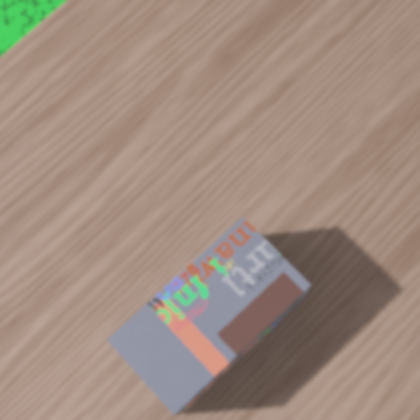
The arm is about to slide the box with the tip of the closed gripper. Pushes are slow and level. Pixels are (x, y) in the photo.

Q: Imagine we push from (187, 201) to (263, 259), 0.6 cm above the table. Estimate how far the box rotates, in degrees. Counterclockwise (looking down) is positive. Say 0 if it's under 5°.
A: -30
